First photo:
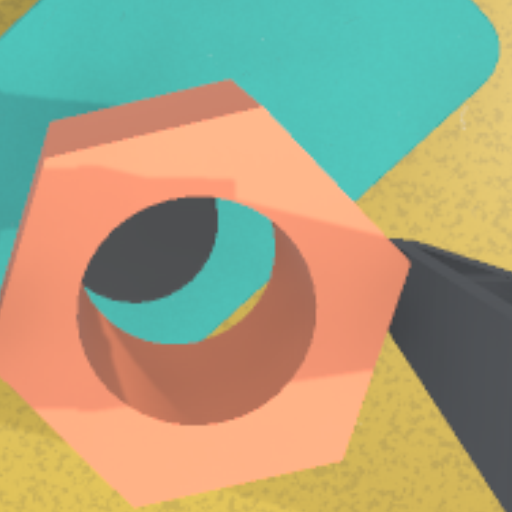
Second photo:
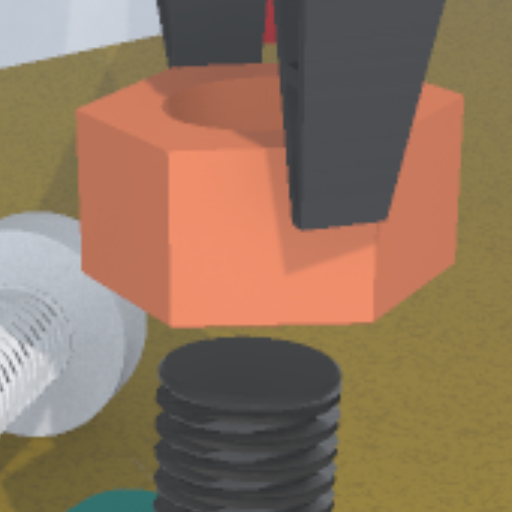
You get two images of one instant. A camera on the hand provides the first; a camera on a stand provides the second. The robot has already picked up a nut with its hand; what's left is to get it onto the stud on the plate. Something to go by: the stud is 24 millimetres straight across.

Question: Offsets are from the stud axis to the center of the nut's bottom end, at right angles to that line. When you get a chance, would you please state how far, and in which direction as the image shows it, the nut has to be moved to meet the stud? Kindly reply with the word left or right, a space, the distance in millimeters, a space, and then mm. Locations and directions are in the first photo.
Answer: left 4 mm

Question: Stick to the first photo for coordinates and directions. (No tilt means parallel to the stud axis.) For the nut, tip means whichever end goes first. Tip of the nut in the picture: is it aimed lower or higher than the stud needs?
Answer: higher

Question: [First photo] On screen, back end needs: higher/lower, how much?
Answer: Higher, 3°
